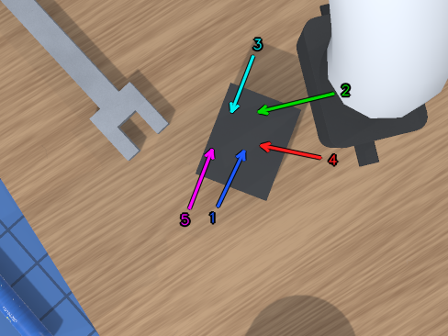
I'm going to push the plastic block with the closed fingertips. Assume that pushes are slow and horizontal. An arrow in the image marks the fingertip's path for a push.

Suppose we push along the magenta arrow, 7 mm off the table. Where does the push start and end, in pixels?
From (189, 208) to (212, 150)

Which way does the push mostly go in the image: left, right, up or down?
up

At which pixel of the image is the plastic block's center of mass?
(248, 141)

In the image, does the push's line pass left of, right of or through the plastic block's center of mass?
Left of it

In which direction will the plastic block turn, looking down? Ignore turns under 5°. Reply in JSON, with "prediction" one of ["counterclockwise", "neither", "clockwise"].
{"prediction": "clockwise"}
